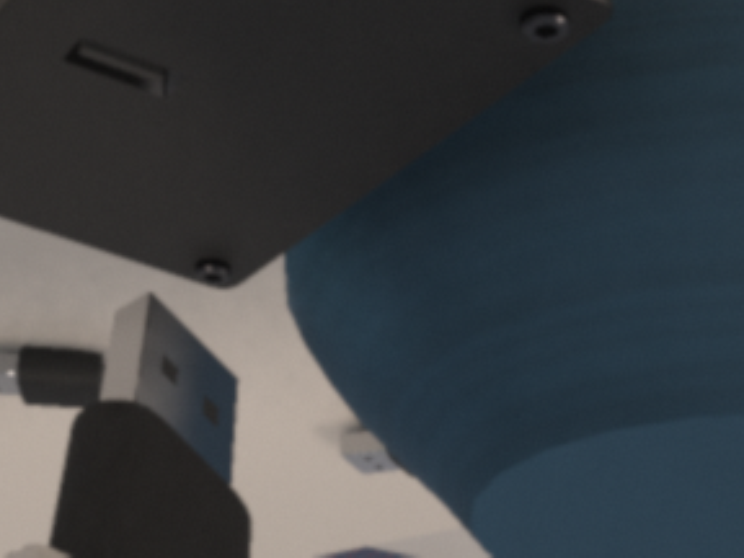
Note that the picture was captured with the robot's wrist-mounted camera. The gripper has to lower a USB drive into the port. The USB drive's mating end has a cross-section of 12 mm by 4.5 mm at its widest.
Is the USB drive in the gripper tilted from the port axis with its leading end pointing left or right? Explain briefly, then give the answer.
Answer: Leading end at (177, 343)
10 mm back along its center line: (164, 448)
If it were straight, that would be at (172, 472)
The difference has a component of 9.5 px left
At about 12.15 px/mm, that's 9.5 / 12.15 = 0.8 mm
Its back end leans asin(0.8 / 10) = 5° that way, so its leading end points right
Answer: Right

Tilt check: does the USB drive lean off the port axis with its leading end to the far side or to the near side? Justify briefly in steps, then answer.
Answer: If it were straight, the USB drive would be seen about 68° from end-on
It's seen about 49° from end-on
Its back end leans 68 - 49 = 19° to the near side, so its leading end points to the far side
Answer: Far side

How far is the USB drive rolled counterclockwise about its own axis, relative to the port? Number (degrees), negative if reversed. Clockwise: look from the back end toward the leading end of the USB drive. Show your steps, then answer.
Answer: Across its leading end, its midline runs from (132, 299) to (221, 388)
Matched to the port, that would run from (119, 310) to (235, 377)
So it's rolled about 18° clockwise
Answer: -18

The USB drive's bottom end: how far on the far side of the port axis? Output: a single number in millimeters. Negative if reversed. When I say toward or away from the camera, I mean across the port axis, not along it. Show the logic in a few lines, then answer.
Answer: Leading end at (177, 343), port at (124, 68)
Gap along the axis ≈ 26.9 mm
Pushed straight in, it lands at (186, 69)
Its miss has a component of 4.1 px to the near side
Scale that way ≈ 5.27 px/mm
Offset = 4.1 / 5.27 = 0.8 mm
Answer: -0.8
